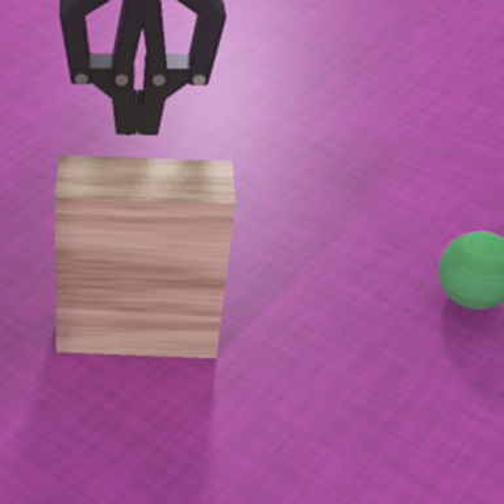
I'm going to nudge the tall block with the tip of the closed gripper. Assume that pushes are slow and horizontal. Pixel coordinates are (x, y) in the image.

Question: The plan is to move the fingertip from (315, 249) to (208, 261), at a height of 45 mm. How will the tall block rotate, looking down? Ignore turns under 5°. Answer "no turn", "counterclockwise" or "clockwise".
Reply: clockwise
